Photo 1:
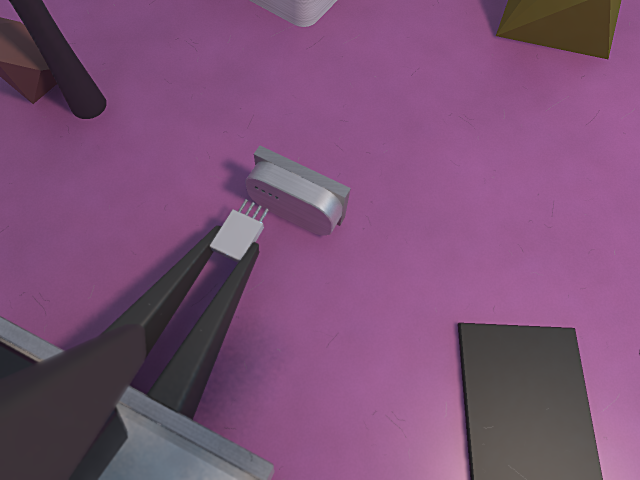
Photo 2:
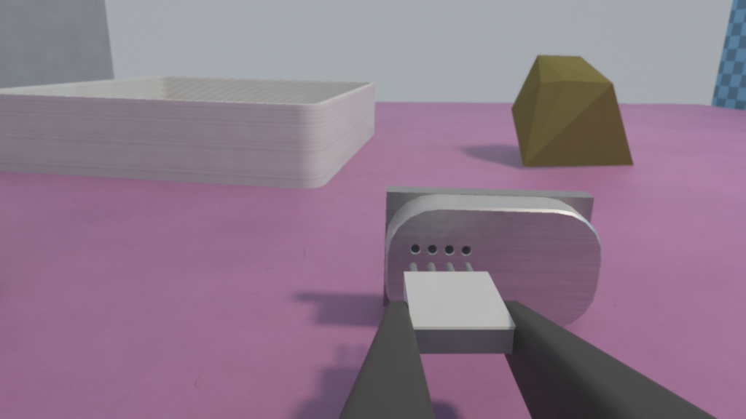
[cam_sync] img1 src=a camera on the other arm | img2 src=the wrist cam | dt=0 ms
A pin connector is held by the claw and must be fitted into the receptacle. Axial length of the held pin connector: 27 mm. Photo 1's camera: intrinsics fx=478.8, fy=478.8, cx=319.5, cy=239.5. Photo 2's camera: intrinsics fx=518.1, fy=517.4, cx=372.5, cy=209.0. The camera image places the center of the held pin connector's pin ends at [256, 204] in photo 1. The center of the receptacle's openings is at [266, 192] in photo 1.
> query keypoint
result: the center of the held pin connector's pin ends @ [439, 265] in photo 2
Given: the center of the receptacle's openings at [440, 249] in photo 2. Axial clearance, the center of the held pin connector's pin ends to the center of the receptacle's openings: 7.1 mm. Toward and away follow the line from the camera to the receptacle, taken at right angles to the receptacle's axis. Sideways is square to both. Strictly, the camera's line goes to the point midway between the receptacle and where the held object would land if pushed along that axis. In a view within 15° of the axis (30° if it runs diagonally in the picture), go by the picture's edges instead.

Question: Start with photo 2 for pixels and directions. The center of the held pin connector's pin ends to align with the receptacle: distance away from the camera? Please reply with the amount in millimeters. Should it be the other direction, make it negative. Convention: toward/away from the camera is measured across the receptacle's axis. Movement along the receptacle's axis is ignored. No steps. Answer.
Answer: -0.3
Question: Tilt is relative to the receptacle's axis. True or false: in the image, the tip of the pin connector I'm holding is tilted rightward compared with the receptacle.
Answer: False
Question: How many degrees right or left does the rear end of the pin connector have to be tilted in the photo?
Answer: 2° left.
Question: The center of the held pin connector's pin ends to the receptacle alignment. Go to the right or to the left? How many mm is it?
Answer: 0.9 mm right
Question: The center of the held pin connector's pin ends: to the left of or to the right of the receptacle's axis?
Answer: Left
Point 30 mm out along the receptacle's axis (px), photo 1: [230, 246]
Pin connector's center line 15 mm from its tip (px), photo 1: [240, 232]
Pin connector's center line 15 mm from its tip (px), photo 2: [451, 301]
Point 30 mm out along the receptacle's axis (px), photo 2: [459, 322]
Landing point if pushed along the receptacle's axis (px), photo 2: [436, 252]
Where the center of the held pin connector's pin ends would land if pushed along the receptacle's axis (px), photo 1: [265, 192]
